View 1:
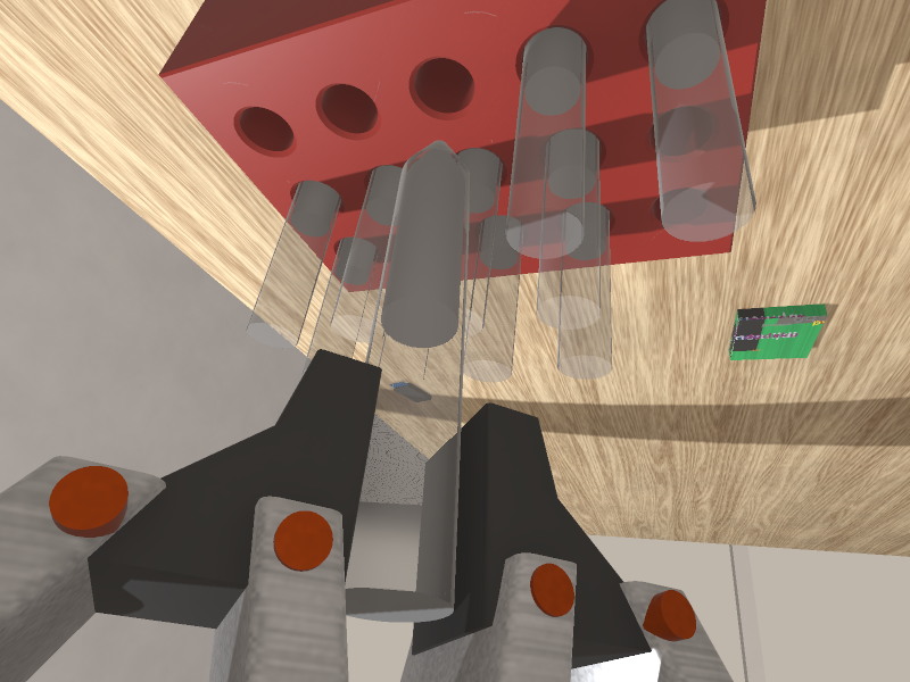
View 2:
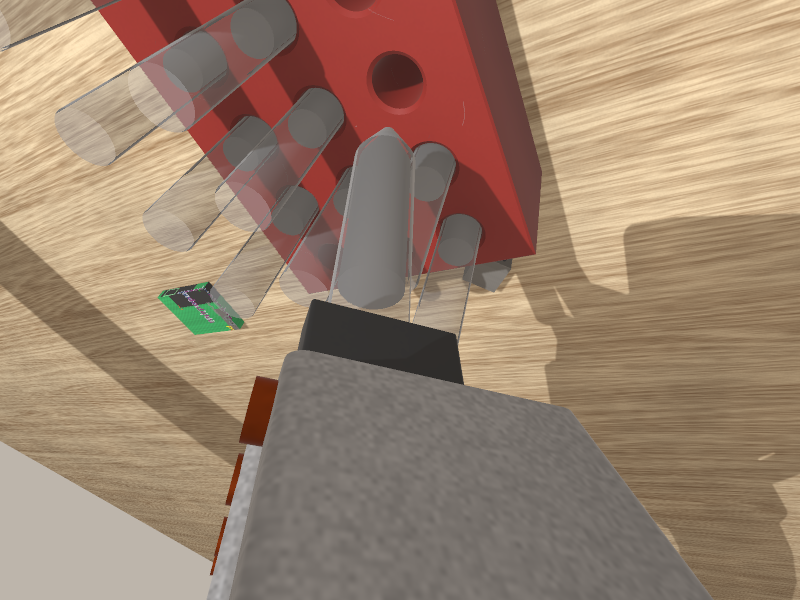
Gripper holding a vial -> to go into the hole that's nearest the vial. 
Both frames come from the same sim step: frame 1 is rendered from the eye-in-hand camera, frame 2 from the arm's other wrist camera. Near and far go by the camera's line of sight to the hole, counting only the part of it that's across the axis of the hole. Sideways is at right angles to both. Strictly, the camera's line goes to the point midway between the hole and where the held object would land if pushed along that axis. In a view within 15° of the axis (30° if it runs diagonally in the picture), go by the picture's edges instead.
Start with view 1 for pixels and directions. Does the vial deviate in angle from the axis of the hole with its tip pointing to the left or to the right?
Left
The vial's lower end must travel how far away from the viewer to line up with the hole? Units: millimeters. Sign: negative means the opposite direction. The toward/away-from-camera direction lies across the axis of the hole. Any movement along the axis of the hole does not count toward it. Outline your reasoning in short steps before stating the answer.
View 1: tip at x=439, y=147, hole at x=444, y=90
View 2: tip at x=388, y=133, hole at x=396, y=84
Let g be the gap along the axis, d the offset away from view 1's camera, and s the offset to the right in view 1
s ≈ 1.5 mm
In view 1 it looks 10.5 mm out along the axis: 0.6 g + 0.8 d - 0.01 s = 10.5
In view 2 it looks 4.3 mm across the axis (right is positive): -0.89 d + 0.45 s = 4.3
Solving: g = 23.0 mm, d = -4.1 mm
Answer: 4.1
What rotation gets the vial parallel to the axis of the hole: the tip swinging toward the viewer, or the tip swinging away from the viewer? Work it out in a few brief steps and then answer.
If it were straight, the vial would be seen about 42° from end-on
It's seen about 30° from end-on
Its tail end leans 42 - 30 = 12° toward the viewer, so its tip points away from the viewer
Answer: Toward
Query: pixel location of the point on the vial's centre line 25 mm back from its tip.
x=430, y=224
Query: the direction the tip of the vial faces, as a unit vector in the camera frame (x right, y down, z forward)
[0.04, -0.77, 0.64]
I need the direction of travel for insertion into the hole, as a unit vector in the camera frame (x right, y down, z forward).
[0.12, -0.87, 0.48]
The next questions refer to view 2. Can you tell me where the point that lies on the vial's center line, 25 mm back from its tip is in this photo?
x=380, y=201
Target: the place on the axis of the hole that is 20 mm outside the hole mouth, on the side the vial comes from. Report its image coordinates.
x=375, y=117
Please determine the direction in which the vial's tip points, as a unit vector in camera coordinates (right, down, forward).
[0.04, -0.77, 0.64]
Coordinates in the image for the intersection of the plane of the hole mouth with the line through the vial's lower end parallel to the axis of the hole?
x=410, y=93
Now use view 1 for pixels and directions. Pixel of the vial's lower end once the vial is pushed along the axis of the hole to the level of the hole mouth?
x=453, y=76
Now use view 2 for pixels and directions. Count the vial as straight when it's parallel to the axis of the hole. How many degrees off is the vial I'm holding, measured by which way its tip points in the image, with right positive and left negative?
-12°
